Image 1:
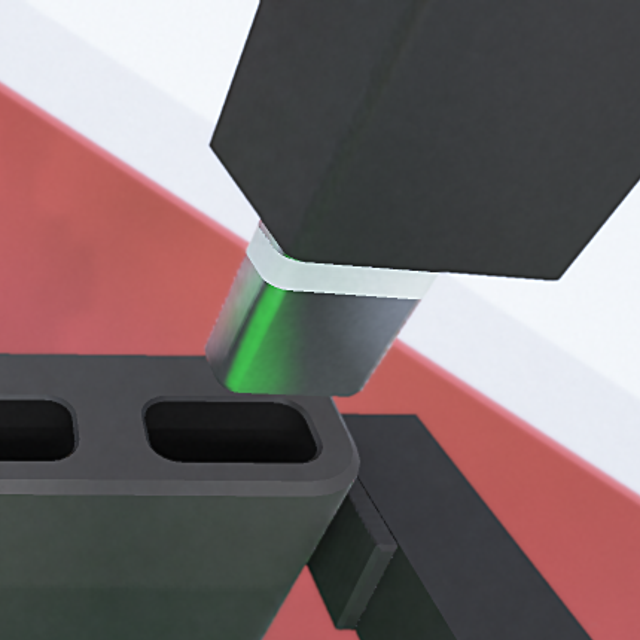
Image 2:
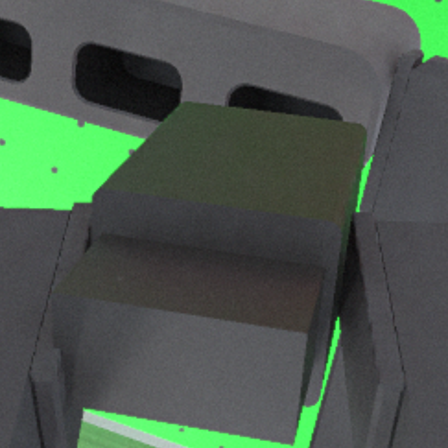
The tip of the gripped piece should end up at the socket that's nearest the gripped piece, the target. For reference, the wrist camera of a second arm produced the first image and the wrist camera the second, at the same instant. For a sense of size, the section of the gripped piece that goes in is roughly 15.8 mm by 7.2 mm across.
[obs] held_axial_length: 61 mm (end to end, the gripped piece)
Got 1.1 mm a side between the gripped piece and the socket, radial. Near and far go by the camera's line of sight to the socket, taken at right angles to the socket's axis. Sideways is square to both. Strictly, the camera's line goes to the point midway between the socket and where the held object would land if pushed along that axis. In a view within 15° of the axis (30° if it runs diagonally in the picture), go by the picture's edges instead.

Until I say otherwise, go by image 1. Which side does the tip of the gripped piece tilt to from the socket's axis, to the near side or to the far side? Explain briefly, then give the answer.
If it were straight, the gripped piece would be seen about 53° from end-on
It's seen about 58° from end-on
Its tail end leans 58 - 53 = 5° to the far side, so its tip points to the near side
So: near side

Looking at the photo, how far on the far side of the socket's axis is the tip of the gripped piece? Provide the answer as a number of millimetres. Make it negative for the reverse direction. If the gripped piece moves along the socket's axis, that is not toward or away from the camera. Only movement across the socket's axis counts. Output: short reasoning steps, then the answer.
Image 1: tip at [280, 372], socket at [230, 428]
Image 2: tip at [287, 146], socket at [281, 126]
Let g be the gap along the axis, d the offset away from image 1's camera, and s the offset to the right in image 1
s ≈ 2.7 mm
In image 1 it looks 6.8 mm out along the axis: 0.75 g + 0.67 d - 0.02 s = 6.8
In image 2 it looks 1.3 mm out along the axis: 0.39 g - 0.92 d - 0.1 s = 1.3
Solving: g = 7.7 mm, d = 1.6 mm
So: 1.6

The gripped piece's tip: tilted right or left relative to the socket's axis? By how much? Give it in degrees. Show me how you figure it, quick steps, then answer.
Tip at [280, 372]
30 mm back along its center line: [456, 50]
If it were straight, that would be at [408, 48]
The difference has a component of 47.8 px right
At about 15.27 px/mm, that's 47.8 / 15.27 = 3.1 mm
Its tail end leans asin(3.1 / 30) = 6° that way, so its tip points left
So: 6° left

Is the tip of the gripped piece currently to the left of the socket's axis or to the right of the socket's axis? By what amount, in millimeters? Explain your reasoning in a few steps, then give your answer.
Tip at [280, 372], socket at [230, 428]
Gap along the axis ≈ 7.8 mm
Pushed straight in, it lands at [258, 427]
Its miss has a component of 26.5 px right
Scale that way ≈ 9.63 px/mm
Offset = 26.5 / 9.63 = 2.8 mm
So: 2.8 mm right

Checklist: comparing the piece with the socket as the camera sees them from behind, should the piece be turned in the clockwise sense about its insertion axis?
Yes

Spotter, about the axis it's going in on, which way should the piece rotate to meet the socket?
Clockwise
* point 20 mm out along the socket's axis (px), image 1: [286, 268]
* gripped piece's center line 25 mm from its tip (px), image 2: [254, 210]
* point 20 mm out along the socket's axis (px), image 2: [238, 167]
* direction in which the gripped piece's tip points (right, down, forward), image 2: [0.19, -0.45, 0.87]
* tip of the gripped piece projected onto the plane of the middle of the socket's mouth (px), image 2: [301, 130]

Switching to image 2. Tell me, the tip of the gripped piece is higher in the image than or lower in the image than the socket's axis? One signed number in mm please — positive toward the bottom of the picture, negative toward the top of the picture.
0.4
